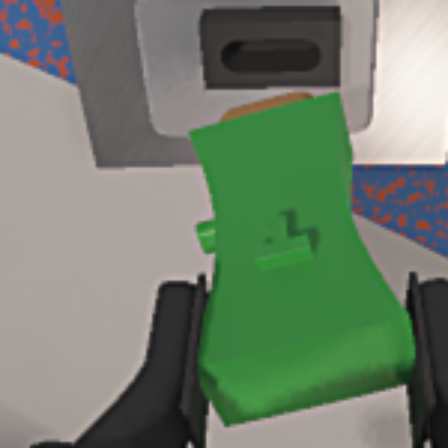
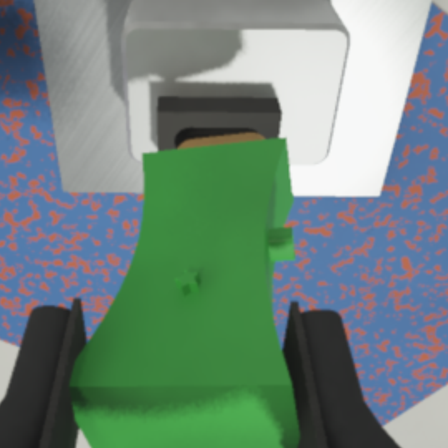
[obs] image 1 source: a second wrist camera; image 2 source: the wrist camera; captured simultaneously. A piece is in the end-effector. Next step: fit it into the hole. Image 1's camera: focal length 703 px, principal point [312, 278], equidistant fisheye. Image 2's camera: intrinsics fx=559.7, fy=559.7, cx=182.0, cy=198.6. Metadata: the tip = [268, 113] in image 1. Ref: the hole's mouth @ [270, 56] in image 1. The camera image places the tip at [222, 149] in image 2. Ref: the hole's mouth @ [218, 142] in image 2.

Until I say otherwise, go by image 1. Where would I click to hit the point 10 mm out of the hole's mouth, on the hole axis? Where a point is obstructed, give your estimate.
[269, 74]
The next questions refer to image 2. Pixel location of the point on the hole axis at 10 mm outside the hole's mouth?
[219, 160]
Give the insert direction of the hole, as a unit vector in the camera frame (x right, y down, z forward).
[0.01, -0.60, 0.80]
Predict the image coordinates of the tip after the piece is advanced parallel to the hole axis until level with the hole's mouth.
[220, 120]
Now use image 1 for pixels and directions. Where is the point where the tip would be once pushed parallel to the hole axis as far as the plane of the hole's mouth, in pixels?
[270, 80]
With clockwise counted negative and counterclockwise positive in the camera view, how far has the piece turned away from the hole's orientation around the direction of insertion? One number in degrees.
+12°
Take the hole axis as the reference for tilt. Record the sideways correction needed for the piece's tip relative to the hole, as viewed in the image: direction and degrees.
Right, 7°
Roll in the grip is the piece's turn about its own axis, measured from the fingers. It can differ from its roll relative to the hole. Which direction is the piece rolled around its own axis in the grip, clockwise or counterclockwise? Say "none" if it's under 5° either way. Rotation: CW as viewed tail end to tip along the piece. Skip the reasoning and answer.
Counterclockwise
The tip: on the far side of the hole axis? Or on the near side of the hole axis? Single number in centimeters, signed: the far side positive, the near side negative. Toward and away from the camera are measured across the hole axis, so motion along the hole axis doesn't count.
0.75
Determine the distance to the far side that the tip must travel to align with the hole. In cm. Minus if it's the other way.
-0.75
